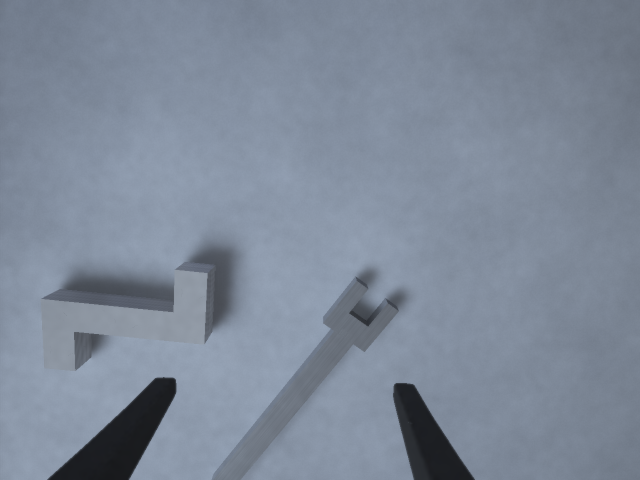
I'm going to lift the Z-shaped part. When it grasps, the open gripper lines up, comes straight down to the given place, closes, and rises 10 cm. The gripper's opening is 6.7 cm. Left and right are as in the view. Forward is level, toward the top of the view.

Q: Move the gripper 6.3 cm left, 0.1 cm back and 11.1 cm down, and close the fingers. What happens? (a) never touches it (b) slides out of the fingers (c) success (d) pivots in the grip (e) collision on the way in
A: c

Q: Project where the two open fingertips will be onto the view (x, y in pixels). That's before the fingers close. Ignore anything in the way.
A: (140, 276) and (253, 279)

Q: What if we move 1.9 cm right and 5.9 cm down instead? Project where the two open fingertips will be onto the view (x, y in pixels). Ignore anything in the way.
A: (265, 310) and (411, 313)

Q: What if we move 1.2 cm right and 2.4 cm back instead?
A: (220, 452) and (428, 457)

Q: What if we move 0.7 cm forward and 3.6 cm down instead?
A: (208, 317) and (377, 321)

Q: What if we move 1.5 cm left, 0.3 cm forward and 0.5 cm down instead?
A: (135, 369) and (345, 374)
